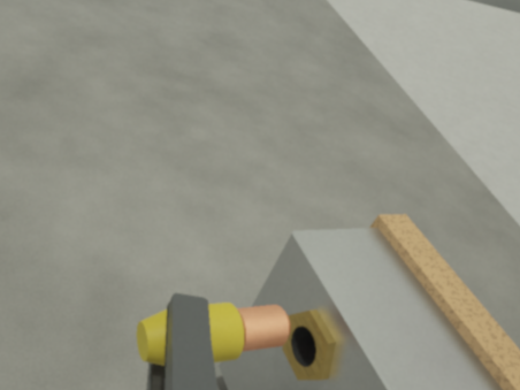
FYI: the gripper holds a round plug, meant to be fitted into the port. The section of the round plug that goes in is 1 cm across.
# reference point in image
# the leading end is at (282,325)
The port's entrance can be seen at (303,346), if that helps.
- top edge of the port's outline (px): (300,325)
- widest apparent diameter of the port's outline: 42 px
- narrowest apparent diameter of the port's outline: 24 px
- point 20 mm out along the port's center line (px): (231,356)
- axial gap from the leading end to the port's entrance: 7 mm
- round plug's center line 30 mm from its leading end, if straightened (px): (164,338)
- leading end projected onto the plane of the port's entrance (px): (306,322)
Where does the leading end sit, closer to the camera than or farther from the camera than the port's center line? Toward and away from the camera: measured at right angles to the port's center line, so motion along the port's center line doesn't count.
closer
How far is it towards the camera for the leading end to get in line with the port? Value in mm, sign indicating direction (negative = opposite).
-3
